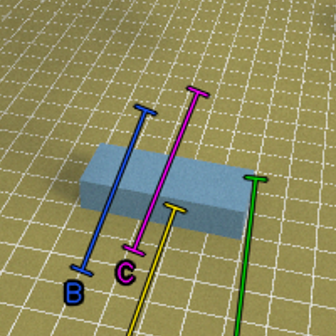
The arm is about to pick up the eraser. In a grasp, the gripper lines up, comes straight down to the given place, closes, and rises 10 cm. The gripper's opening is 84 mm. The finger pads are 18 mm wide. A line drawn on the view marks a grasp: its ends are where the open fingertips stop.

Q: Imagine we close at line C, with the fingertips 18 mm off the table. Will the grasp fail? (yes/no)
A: yes
